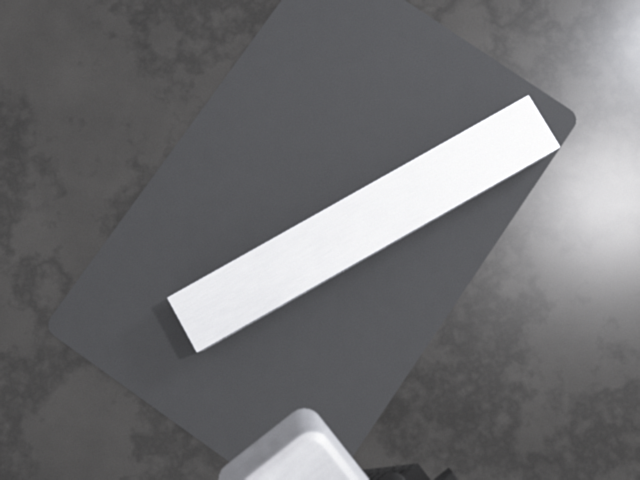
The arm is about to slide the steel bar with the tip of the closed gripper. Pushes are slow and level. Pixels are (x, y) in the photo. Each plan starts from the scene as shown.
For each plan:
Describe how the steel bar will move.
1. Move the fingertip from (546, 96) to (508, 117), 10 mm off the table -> It slides along with almost no turn.
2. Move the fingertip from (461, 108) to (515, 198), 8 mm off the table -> It slides, and turns clockwise by about 25° (seen from above).
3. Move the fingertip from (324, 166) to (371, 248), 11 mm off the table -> It slides, and turns counterclockwise by about 10° (seen from above).
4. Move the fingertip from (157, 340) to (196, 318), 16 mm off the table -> It slides along with almost no turn.
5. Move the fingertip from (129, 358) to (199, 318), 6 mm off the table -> It slides along with almost no turn.
